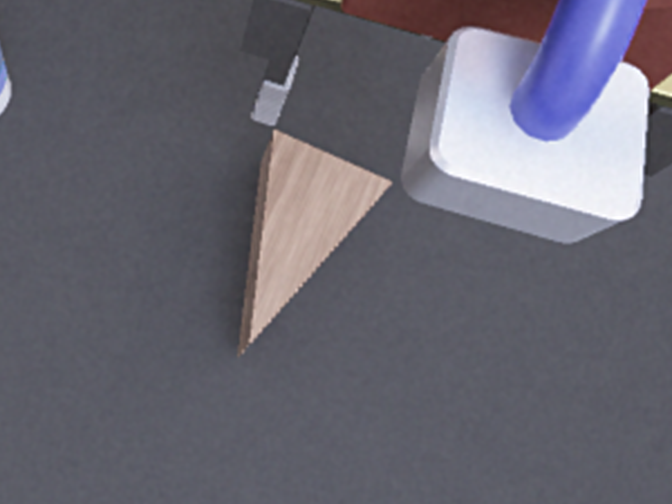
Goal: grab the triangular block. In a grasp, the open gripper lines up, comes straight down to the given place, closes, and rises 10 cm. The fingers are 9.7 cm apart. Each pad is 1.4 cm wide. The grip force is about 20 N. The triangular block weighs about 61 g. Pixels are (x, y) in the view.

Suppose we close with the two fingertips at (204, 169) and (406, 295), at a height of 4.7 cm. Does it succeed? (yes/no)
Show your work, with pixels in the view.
Way in: clear.
Between the pads: nothing. They close 1.1 cm short of it.
Answer: no
